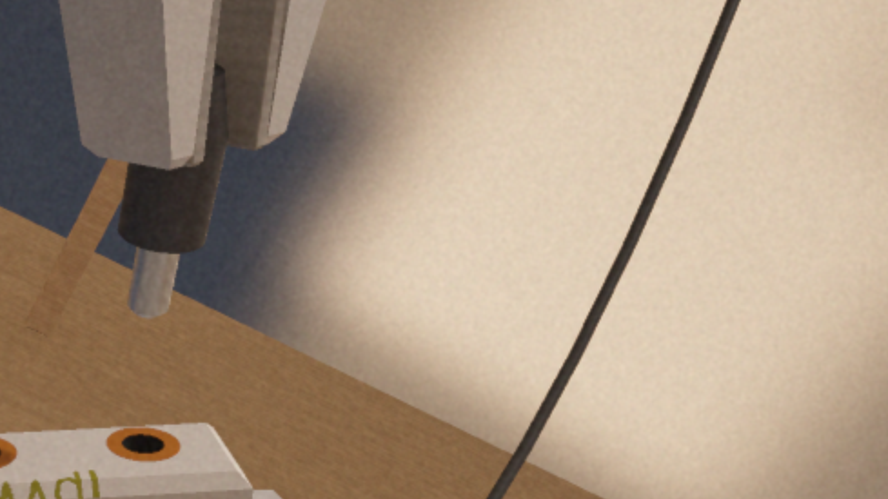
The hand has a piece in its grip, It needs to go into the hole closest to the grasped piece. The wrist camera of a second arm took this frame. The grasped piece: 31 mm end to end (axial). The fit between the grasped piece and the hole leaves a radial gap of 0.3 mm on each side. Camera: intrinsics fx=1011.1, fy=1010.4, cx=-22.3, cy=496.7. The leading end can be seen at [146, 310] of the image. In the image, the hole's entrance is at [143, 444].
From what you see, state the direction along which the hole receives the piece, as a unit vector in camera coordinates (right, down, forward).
[0.01, 0.86, 0.51]
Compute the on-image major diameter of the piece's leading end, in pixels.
29
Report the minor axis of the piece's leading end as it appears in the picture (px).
14
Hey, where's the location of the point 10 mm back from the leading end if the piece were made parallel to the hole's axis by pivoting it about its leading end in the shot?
[152, 236]
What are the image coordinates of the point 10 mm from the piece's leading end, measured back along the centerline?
[159, 241]
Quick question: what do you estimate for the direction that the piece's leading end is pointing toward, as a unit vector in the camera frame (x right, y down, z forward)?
[-0.06, 0.77, 0.64]
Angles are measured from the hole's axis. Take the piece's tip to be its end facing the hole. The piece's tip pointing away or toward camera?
away
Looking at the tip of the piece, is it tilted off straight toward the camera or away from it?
Away
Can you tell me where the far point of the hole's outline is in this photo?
[143, 434]
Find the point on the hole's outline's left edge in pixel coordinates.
[121, 442]
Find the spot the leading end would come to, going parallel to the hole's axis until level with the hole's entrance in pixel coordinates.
[136, 441]
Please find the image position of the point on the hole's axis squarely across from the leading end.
[154, 313]
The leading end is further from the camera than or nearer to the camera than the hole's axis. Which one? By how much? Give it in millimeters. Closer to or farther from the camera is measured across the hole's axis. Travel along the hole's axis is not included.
0.7 mm further
